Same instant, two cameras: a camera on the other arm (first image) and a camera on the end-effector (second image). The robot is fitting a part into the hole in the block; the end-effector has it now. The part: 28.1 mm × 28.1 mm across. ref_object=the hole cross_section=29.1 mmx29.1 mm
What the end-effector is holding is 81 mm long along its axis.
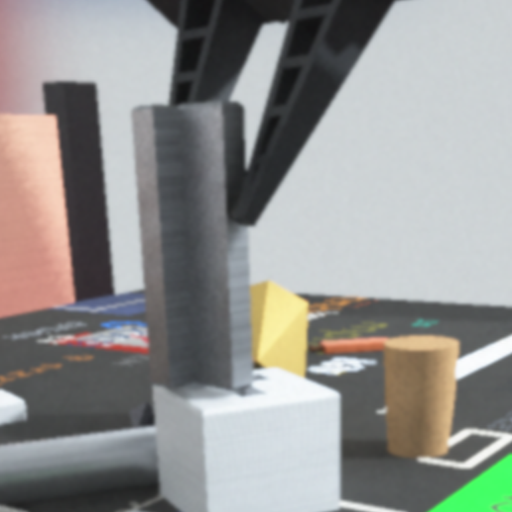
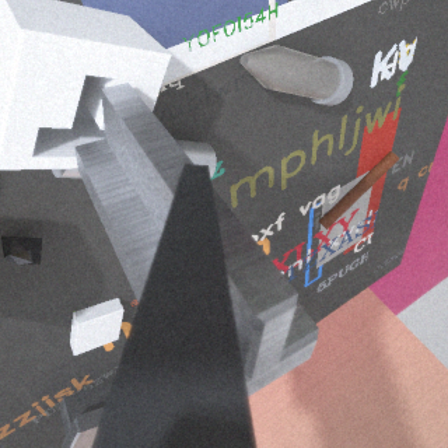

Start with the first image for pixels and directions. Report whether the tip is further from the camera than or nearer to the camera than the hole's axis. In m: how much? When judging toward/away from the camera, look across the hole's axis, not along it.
0.004 m nearer
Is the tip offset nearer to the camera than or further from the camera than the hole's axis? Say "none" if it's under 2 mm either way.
Nearer
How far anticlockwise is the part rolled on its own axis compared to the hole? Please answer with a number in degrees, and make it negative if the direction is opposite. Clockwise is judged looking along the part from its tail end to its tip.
20
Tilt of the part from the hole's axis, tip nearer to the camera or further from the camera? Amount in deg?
0°
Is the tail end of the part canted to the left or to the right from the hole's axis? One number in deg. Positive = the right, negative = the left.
0
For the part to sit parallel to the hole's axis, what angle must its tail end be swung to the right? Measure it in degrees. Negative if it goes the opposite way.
0
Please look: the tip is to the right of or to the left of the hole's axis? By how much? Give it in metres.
0.007 m left
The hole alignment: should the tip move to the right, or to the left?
Right
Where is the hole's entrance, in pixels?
[236, 386]
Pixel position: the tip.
[213, 384]
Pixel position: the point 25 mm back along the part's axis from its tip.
[209, 303]
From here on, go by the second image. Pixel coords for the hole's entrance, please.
[89, 118]
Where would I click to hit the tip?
[116, 122]
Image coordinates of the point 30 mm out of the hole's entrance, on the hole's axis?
[124, 177]
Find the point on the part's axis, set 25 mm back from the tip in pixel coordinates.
[147, 169]
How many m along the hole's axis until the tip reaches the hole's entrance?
0.002 m
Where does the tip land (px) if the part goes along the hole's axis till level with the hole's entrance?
[114, 119]
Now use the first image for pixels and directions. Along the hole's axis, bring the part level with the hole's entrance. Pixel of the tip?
[213, 390]
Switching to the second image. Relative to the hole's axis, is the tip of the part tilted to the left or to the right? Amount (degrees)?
0°
